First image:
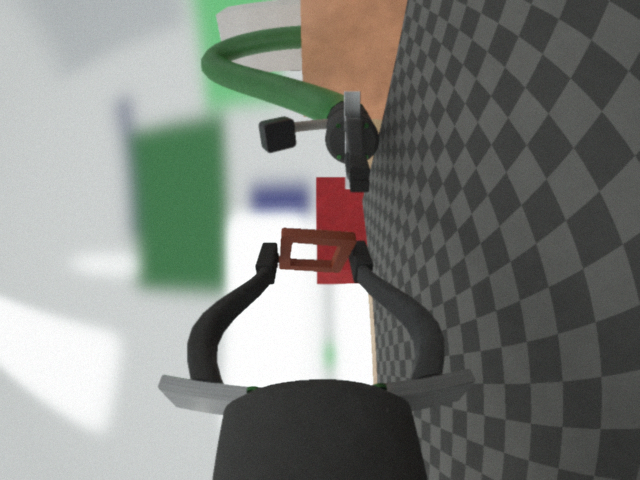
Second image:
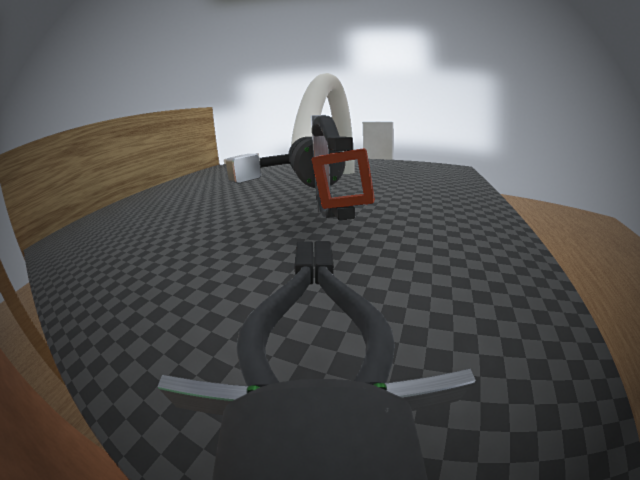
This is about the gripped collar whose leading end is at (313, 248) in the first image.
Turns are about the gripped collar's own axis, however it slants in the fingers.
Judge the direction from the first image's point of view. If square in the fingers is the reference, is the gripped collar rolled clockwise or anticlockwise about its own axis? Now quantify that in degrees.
Clockwise, 9°

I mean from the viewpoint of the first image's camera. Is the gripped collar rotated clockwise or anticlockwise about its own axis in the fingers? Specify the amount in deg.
Clockwise, 9°

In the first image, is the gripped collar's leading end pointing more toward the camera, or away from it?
Away
